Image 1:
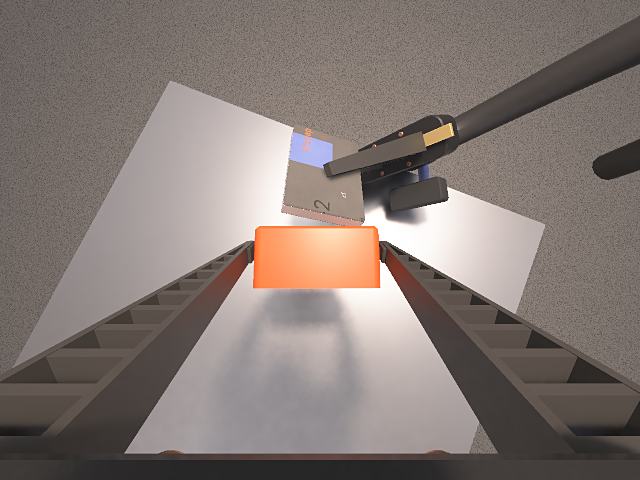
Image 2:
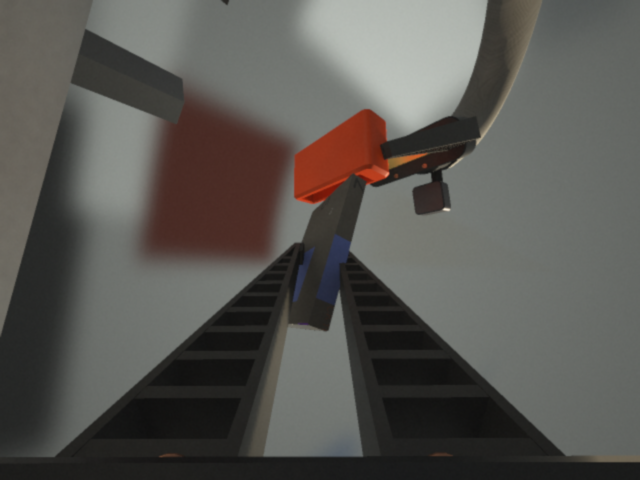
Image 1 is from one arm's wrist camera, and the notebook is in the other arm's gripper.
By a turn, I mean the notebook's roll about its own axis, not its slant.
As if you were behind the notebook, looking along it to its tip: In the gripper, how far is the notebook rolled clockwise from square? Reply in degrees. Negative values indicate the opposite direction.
27
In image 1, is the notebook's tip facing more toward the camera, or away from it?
Toward
